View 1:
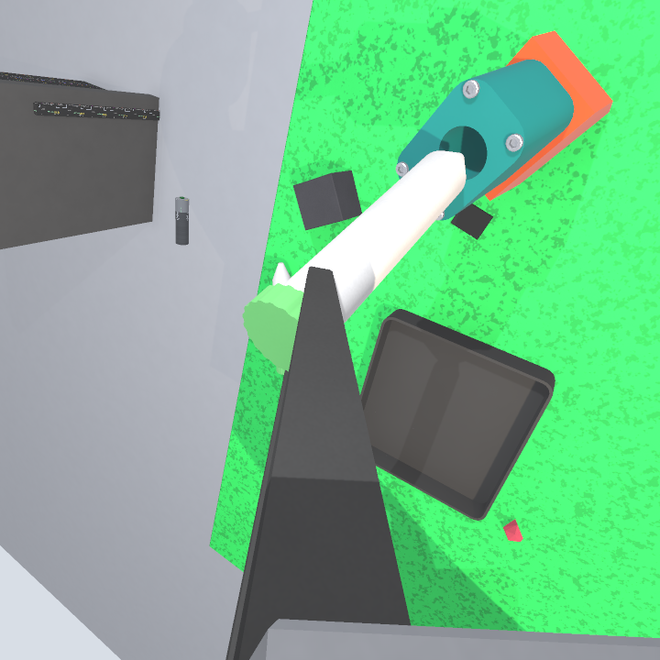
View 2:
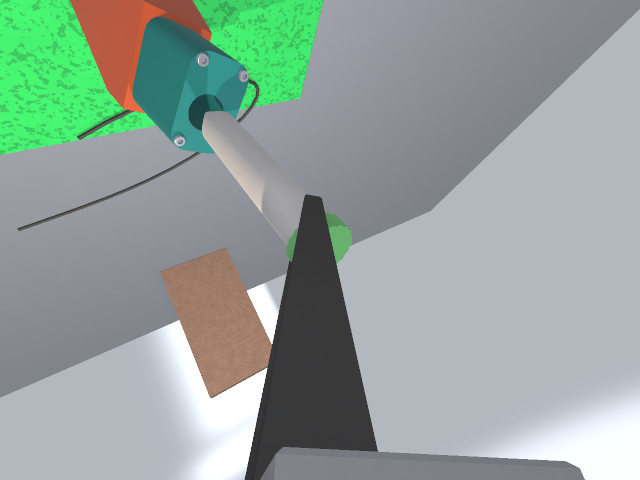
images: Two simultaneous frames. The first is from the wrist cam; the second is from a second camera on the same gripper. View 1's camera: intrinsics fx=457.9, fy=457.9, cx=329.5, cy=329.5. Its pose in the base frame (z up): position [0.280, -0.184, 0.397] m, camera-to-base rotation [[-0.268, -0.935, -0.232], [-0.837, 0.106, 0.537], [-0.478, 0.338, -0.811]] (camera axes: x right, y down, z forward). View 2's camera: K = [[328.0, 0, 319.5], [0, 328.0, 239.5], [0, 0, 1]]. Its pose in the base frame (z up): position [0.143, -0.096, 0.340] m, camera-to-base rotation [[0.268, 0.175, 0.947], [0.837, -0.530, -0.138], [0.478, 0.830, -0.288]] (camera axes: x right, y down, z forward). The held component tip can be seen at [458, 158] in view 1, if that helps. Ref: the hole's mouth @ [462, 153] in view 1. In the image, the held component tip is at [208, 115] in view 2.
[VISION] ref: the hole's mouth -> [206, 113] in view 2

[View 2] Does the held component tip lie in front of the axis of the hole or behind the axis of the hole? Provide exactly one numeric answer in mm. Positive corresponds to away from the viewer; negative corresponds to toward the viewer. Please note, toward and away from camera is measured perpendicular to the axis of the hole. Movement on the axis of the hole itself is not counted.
-0.9

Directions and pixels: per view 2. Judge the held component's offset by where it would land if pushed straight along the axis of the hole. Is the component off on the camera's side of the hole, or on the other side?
the camera's side

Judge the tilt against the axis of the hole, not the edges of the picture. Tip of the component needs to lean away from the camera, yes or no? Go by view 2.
No

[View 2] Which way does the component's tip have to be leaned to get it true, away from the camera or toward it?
Toward
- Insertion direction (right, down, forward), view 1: [0.65, -0.48, 0.59]
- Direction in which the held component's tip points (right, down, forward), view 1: [0.54, -0.60, 0.59]
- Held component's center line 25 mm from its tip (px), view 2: [225, 135]
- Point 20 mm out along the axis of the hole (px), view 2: [224, 129]
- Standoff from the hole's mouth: 4.1 mm
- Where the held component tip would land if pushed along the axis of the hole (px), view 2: [204, 112]
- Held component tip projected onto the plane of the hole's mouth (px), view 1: [463, 155]

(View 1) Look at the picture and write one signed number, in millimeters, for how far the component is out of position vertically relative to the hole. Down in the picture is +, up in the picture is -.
+1.0 mm

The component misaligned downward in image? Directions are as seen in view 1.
Yes
